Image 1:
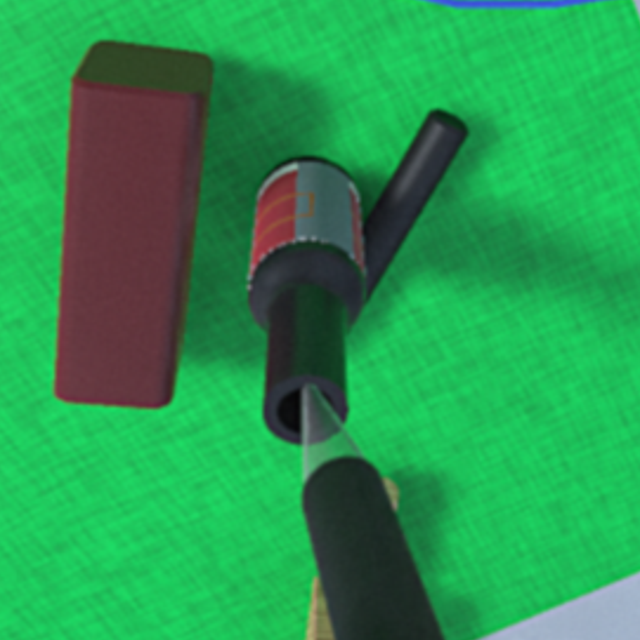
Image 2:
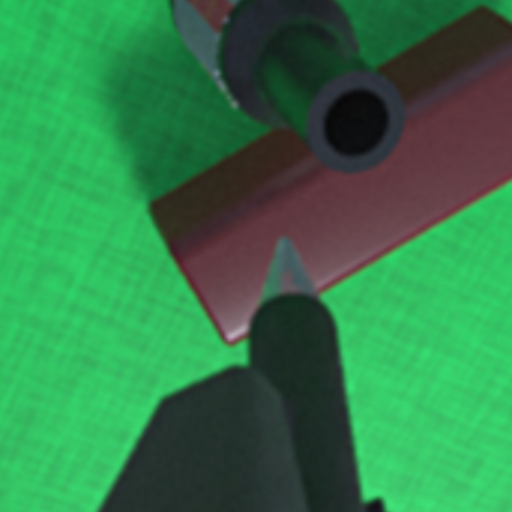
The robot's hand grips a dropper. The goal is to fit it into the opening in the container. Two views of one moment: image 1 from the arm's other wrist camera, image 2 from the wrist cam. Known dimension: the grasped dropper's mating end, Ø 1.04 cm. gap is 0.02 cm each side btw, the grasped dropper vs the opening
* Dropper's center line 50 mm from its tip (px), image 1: (371, 584)
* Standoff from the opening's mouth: 19.2 mm

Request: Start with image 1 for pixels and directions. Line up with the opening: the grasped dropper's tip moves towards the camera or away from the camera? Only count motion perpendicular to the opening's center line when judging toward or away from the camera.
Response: Away

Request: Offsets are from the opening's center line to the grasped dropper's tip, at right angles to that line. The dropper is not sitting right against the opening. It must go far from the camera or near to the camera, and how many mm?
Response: Far from the camera, by 19.6 mm.
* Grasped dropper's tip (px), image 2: (285, 243)
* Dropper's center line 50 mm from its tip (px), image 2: (298, 407)
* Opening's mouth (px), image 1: (305, 411)

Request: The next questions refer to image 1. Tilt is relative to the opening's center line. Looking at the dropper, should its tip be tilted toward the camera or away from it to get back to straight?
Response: toward

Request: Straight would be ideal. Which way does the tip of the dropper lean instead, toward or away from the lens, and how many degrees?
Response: Away from the lens, 11°
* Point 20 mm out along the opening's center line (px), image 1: (304, 488)
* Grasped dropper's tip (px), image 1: (309, 389)
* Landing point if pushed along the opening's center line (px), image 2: (252, 197)
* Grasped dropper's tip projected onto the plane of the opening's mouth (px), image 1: (310, 321)

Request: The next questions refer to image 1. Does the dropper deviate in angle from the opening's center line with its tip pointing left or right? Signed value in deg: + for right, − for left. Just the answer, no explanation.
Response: -9

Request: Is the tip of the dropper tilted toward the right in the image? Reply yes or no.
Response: no
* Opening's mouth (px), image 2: (356, 123)
